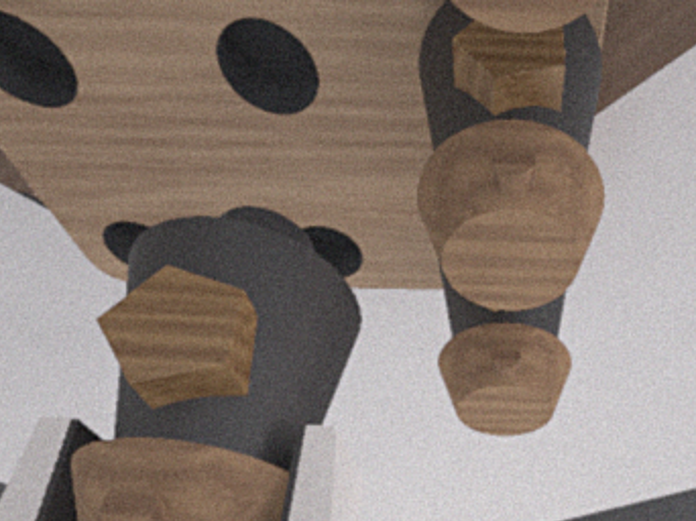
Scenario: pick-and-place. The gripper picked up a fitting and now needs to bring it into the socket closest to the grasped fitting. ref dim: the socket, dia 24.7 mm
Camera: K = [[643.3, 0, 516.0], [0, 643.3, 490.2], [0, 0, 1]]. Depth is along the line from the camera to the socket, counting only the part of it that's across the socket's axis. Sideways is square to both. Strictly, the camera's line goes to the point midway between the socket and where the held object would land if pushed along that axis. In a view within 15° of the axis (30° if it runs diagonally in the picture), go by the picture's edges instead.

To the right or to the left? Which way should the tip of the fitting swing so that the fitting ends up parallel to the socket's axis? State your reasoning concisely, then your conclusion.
Tip at (266, 242)
50 mm back along its center line: (218, 436)
If it were straight, that would be at (228, 436)
The difference has a component of 9.5 px to the left
At about 5.63 px/mm, that's 9.5 / 5.63 = 1.7 mm
Its tail end leans asin(1.7 / 50) = 2° that way, so its tip points to the right
=> Left
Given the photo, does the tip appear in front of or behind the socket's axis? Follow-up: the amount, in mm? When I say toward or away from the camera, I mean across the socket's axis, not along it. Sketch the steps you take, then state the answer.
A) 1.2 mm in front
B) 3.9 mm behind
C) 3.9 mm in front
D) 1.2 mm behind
Tip at (266, 242), socket at (268, 69)
Gap along the axis ≈ 53.3 mm
Pushed straight in, it lands at (296, 86)
Its miss has a component of 4.1 px away from the viewer
Scale that way ≈ 3.47 px/mm
Offset = 4.1 / 3.47 = 1.2 mm
=> D
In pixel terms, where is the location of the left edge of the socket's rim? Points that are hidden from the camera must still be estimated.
(216, 45)
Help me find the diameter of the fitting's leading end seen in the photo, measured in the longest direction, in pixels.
101
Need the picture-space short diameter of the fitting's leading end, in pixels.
60
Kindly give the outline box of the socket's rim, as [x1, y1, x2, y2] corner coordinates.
[215, 17, 319, 114]
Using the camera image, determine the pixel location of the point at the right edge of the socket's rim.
(318, 91)
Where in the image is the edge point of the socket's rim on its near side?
(277, 24)
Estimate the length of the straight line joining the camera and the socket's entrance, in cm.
20.5 cm
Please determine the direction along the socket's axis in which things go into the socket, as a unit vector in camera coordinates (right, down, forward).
[-0.01, -0.92, 0.40]
